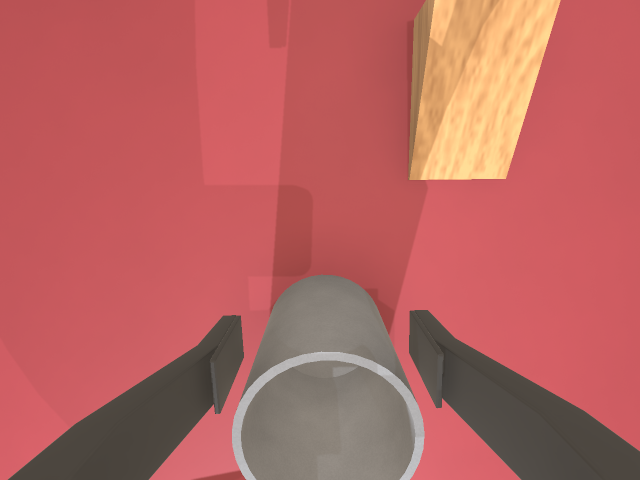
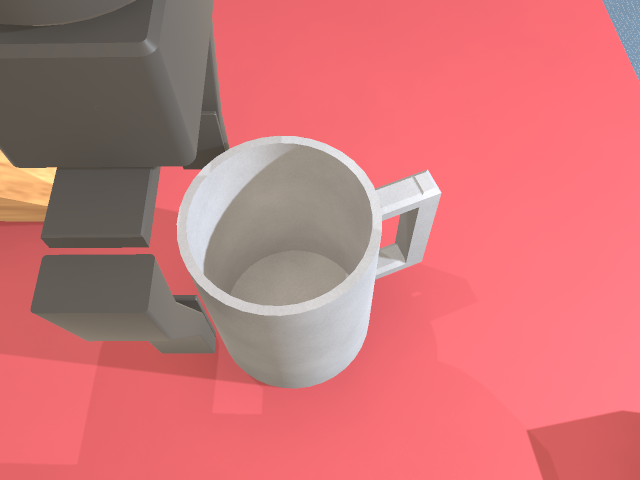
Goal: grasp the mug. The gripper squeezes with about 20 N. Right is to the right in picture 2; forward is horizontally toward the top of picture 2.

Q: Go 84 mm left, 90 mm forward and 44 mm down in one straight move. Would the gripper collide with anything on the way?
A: No.
